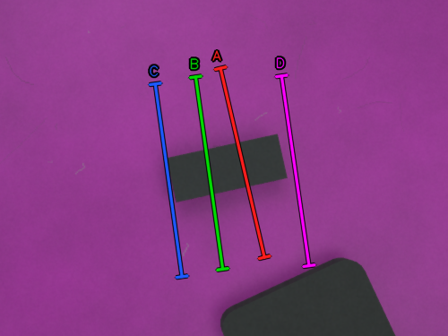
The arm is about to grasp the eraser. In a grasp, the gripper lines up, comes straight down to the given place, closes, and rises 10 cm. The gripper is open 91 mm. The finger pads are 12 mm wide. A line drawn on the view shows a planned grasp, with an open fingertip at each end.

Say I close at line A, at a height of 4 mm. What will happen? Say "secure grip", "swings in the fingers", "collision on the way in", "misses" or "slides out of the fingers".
secure grip
